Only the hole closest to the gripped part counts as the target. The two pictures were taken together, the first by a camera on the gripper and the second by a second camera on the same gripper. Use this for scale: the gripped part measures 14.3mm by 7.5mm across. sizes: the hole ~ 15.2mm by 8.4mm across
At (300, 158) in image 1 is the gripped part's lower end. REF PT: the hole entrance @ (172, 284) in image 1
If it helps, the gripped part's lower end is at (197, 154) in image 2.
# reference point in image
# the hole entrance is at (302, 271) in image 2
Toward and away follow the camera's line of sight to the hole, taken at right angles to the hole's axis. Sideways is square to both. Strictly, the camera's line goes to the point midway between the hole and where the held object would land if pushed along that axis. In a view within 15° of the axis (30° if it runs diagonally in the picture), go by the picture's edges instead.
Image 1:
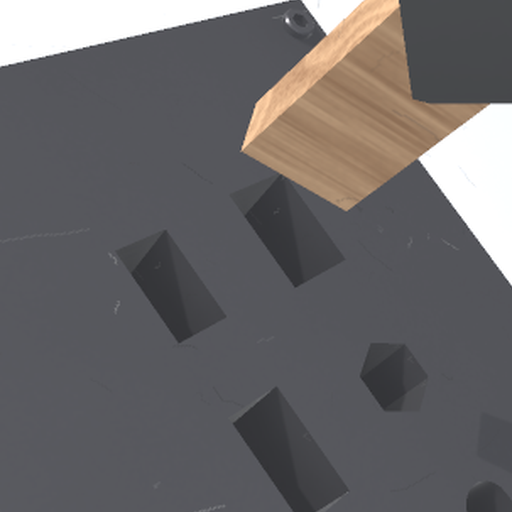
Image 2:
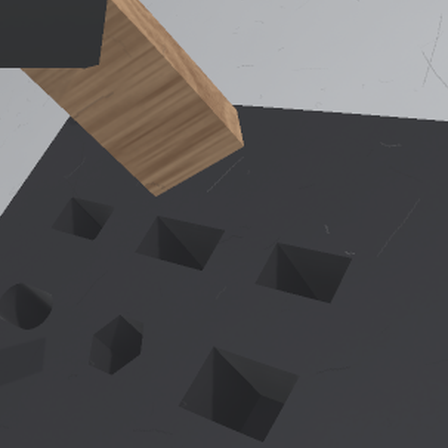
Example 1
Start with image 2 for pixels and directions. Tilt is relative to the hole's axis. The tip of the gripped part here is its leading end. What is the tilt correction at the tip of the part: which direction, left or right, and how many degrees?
Left, 5°

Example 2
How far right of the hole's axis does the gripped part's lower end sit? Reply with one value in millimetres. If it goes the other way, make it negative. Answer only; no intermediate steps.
-2

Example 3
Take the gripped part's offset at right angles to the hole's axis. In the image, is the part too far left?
Yes

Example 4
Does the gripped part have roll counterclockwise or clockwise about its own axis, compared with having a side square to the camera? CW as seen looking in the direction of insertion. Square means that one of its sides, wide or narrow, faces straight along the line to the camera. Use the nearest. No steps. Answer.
Clockwise

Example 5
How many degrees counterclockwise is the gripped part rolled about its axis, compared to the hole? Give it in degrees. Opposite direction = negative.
+39

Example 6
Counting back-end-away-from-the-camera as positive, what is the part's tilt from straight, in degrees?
4 degrees

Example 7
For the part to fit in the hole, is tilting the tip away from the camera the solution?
Yes

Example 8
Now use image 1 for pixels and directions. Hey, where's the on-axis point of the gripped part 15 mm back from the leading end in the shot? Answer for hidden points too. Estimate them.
(378, 93)

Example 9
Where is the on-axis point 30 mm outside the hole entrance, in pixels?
(271, 168)

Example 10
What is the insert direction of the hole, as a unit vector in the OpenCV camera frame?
[-0.59, 0.51, 0.63]

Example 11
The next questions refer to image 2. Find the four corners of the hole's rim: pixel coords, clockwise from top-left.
(277, 242), (352, 258), (330, 303), (254, 283)

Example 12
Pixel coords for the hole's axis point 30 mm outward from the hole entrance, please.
(220, 158)

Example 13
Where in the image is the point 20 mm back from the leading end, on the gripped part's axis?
(105, 58)

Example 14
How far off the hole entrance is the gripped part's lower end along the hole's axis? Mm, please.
33 mm

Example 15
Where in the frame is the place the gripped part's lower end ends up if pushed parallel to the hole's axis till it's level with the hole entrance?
(291, 279)

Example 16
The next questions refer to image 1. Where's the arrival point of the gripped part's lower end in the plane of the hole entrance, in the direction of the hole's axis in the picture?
(187, 286)

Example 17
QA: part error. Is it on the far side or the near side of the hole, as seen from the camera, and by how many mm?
Far side, 1 mm

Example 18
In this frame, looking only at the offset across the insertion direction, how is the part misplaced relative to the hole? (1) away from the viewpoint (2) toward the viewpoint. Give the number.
1

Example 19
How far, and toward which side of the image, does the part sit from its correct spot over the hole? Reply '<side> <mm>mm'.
right 2mm
